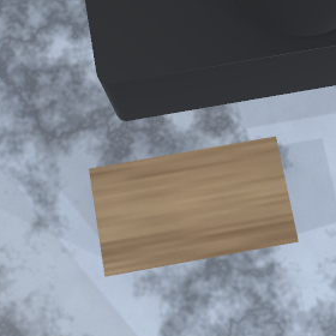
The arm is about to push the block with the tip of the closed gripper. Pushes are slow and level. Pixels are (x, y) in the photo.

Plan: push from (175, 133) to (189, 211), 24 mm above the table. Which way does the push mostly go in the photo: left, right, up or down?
down

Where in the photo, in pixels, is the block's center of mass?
(191, 210)

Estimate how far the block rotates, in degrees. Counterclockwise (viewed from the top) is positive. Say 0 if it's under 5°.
0
